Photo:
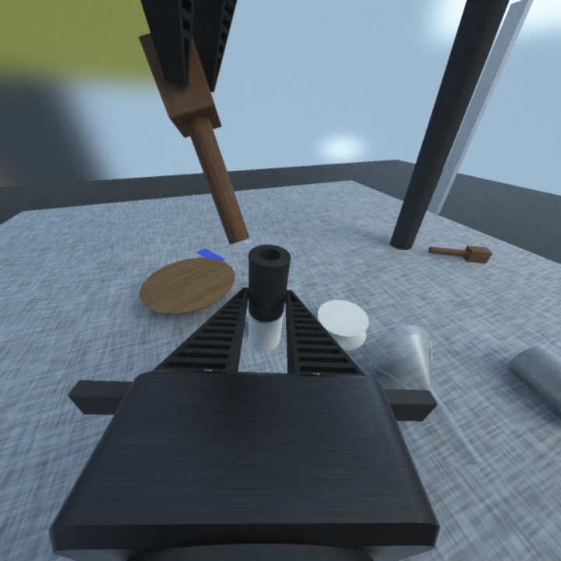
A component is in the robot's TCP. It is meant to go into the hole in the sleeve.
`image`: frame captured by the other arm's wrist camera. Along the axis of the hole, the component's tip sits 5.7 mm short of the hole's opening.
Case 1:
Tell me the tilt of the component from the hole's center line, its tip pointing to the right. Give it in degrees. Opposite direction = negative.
20
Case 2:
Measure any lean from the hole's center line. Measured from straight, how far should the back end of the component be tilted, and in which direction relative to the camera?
25°, toward the camera
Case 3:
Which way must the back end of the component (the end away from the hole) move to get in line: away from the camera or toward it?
Toward it
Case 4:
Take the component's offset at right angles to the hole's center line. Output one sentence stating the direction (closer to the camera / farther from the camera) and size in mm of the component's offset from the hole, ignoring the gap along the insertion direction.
The component is 3 mm farther from the camera.
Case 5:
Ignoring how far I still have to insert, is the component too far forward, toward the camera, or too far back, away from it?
It's too far back.
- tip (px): (239, 241)
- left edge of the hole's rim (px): (258, 254)
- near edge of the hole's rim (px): (270, 260)
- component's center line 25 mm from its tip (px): (223, 194)
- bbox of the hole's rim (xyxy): [258, 248, 281, 260]
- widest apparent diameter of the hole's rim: 22 px
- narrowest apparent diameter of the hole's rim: 11 px
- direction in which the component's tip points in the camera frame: [0.30, 0.93, 0.23]
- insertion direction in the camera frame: [-0.09, 0.79, 0.60]
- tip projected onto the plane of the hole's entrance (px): (240, 250)
